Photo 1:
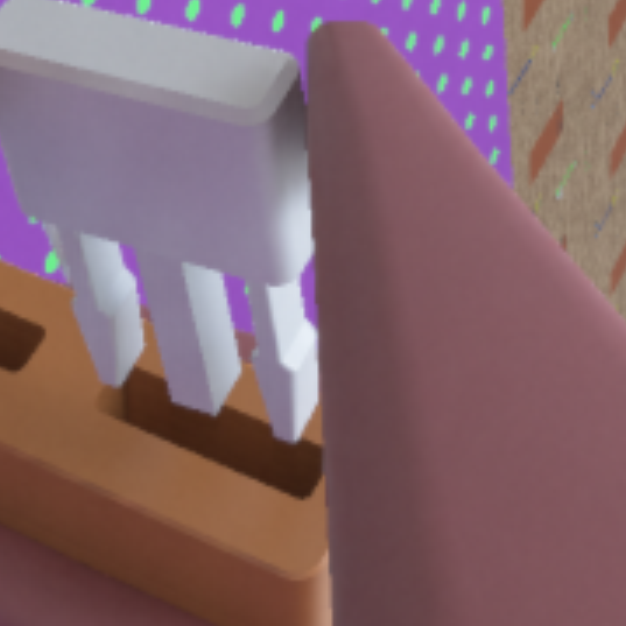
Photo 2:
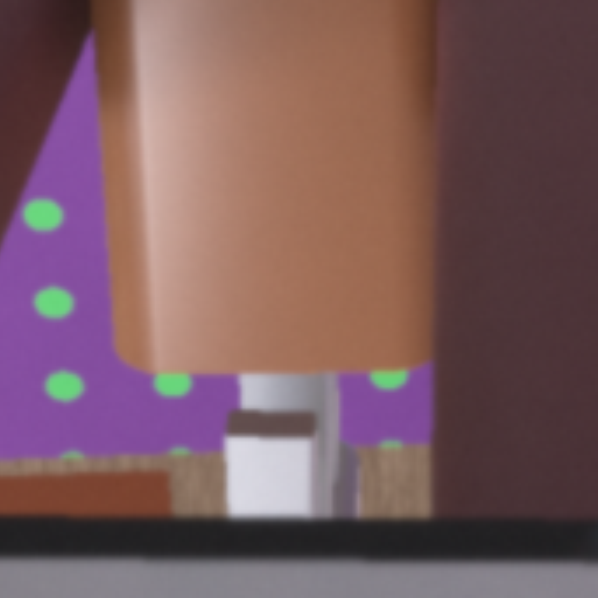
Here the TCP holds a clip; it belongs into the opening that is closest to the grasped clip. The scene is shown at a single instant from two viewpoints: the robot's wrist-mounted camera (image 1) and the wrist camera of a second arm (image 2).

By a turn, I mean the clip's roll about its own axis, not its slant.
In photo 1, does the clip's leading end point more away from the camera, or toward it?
away

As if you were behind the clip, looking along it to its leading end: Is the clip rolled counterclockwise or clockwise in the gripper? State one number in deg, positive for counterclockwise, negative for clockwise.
-25
